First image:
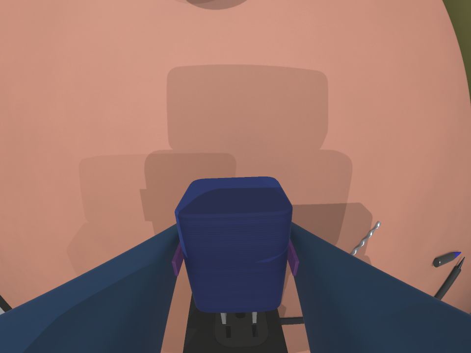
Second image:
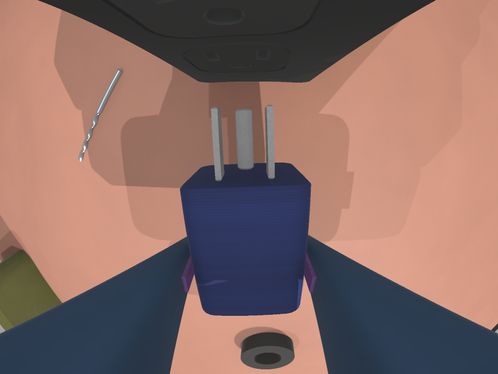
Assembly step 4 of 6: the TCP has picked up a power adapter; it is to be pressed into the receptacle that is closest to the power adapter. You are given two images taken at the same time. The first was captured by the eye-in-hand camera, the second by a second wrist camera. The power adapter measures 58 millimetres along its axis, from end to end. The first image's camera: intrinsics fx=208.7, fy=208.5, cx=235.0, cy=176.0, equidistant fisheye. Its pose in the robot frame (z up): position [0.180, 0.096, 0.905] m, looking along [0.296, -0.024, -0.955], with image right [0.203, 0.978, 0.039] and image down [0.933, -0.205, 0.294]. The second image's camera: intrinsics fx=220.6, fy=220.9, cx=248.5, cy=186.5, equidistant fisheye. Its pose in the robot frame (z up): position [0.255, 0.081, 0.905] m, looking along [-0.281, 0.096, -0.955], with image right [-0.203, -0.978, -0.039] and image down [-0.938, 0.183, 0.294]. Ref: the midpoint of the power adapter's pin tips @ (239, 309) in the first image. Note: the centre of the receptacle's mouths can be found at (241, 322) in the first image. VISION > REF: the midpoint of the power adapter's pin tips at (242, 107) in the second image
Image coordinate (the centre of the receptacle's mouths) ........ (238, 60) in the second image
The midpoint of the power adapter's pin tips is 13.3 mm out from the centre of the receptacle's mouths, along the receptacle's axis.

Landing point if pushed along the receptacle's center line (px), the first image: (238, 324)
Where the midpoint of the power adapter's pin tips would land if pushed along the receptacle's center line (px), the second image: (242, 59)
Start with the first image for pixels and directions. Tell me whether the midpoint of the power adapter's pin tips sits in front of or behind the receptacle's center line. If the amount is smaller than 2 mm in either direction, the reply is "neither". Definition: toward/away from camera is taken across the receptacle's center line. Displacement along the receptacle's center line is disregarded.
neither
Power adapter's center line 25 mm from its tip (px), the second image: (246, 198)
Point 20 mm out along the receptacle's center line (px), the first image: (241, 299)
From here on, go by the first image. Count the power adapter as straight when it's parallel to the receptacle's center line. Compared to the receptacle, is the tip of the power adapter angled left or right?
Right.
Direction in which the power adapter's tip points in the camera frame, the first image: [0.04, 0.95, 0.31]
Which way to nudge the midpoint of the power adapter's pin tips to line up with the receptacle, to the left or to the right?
Right
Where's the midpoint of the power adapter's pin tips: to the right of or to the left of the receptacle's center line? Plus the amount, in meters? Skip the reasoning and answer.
0.0011 m left
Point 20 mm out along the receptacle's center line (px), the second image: (239, 132)
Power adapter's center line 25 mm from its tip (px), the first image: (237, 271)
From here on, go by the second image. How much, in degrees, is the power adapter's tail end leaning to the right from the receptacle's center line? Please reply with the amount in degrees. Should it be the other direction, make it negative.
2
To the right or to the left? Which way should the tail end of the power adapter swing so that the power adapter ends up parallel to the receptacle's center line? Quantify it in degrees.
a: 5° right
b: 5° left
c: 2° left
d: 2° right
c
